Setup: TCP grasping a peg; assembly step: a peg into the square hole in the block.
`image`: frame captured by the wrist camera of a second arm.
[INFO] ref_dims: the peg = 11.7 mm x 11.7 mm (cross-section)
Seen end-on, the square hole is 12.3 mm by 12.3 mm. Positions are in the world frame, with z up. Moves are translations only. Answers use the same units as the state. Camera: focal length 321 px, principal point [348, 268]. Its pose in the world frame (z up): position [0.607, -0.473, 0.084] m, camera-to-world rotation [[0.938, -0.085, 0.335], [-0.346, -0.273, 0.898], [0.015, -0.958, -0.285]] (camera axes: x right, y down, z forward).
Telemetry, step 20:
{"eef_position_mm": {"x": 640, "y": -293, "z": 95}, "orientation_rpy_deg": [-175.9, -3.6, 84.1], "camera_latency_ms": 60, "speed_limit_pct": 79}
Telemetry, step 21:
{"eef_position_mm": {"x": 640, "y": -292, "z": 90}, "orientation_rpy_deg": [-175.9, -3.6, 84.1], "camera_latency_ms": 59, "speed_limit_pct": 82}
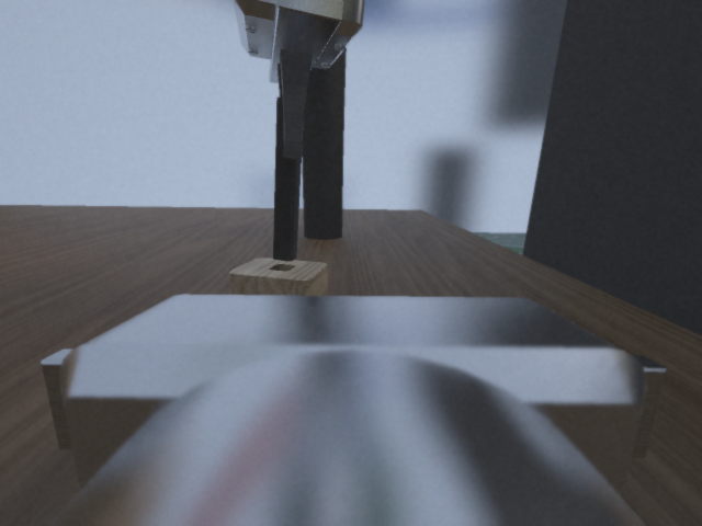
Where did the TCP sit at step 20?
{"x": 640, "y": -293, "z": 95}
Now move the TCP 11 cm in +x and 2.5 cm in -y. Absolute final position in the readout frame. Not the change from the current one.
{"x": 750, "y": -317, "z": 90}
